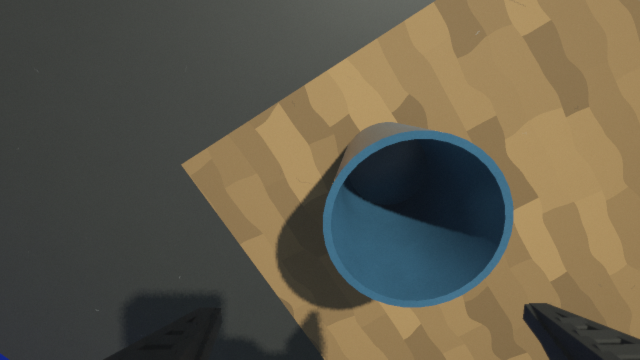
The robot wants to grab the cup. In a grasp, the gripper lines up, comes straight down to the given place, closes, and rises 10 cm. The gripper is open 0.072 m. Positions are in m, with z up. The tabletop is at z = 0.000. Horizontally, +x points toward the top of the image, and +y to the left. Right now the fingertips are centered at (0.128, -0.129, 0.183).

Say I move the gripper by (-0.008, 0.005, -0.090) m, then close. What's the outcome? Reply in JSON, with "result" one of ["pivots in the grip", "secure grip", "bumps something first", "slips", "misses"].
{"result": "secure grip"}

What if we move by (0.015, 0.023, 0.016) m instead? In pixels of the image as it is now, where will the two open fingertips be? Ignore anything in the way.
(84, 296) and (452, 291)
